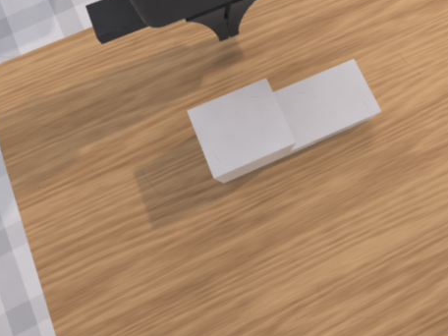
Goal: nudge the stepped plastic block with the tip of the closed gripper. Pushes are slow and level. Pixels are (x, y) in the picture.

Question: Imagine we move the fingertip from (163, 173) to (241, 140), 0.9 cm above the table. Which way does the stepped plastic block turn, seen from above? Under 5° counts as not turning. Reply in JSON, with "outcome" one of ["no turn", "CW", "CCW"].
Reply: {"outcome": "no turn"}
